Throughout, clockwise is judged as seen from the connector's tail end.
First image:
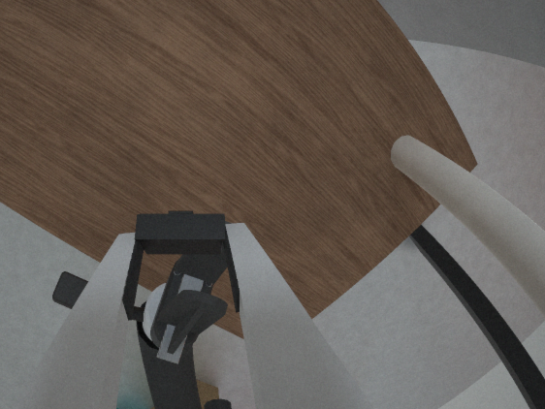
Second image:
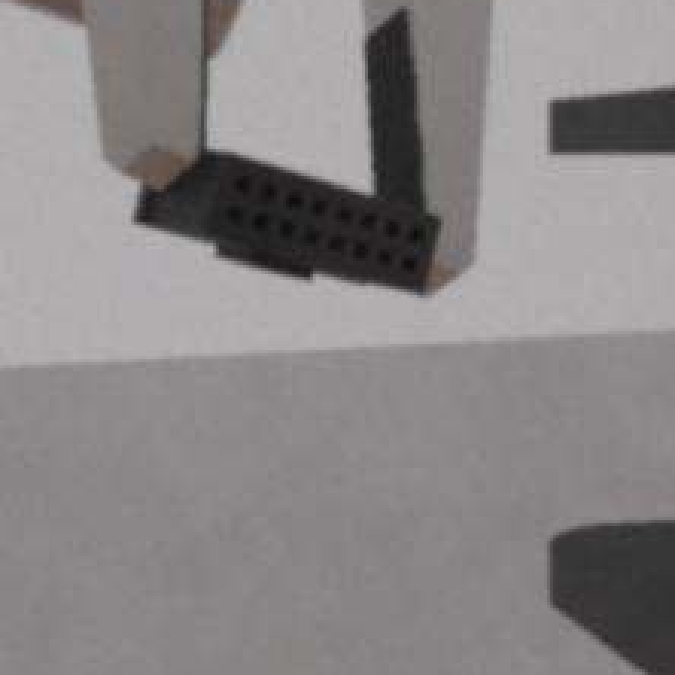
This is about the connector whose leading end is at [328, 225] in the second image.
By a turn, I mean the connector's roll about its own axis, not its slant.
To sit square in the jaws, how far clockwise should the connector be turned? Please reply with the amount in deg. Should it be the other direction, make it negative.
-5.7
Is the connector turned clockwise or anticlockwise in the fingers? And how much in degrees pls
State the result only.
Clockwise, 5.7°
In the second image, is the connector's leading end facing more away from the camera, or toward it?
Toward
